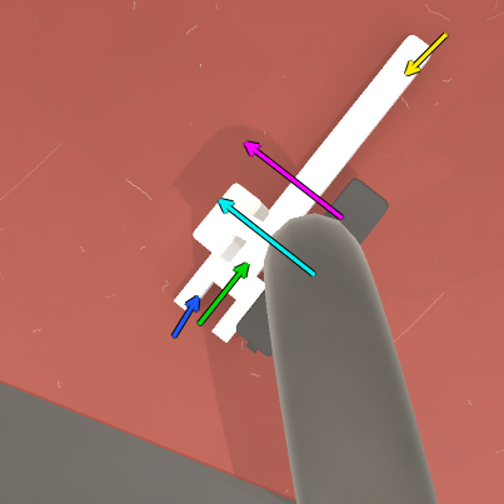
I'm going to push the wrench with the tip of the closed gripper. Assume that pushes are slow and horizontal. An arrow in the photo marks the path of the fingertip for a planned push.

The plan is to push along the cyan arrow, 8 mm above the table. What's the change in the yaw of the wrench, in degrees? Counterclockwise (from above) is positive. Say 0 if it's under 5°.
-24
